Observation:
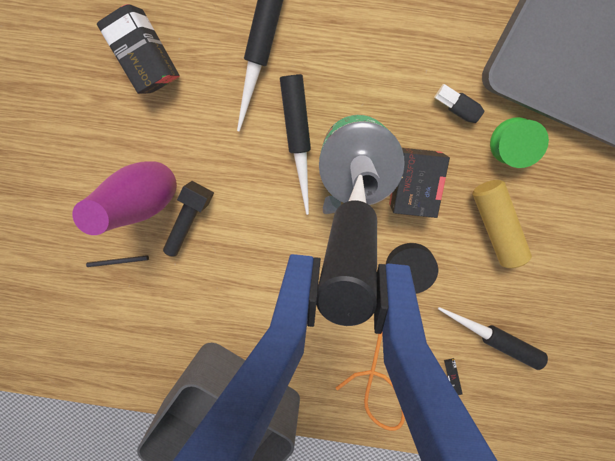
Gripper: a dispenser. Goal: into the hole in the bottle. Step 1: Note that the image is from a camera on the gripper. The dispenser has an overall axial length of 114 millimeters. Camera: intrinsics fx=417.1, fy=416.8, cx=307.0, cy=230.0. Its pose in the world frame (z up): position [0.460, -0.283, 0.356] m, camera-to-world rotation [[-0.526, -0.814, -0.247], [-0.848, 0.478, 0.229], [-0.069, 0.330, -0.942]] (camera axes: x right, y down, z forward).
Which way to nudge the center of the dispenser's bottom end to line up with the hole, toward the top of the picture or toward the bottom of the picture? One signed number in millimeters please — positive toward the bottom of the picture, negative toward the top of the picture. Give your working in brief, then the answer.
Tip at [360, 176], hole at [367, 185]
Gap along the axis ≈ 3.3 mm
Pushed straight in, it lands at [360, 175]
Its miss has a component of 9.8 px toward the top of the picture
Scale that way ≈ 1.79 px/mm
Offset = 9.8 / 1.79 = 5.5 mm
Answer: +5.5
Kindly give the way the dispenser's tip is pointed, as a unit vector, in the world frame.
[0.07, -0.14, -0.99]
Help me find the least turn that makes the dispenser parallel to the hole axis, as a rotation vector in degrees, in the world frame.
[8, 4, 0]
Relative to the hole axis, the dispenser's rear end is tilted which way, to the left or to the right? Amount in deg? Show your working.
Tip at [360, 176]
50 mm back along its center line: [355, 215]
If it were straight, that would be at [366, 201]
The difference has a component of 9.7 px to the left
At about 2.34 px/mm, that's 9.7 / 2.34 = 4.1 mm
Its rear end leans asin(4.1 / 50) = 5° that way, so its tip points to the right
Answer: Left, 5 deg
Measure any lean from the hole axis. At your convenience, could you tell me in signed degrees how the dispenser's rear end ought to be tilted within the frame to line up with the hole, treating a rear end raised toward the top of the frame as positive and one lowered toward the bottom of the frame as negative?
+8°
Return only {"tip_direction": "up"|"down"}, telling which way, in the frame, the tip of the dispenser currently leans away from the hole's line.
{"tip_direction": "up"}
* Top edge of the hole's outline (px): [367, 175]
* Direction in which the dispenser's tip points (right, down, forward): [0.15, -0.45, 0.88]
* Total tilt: 9 deg
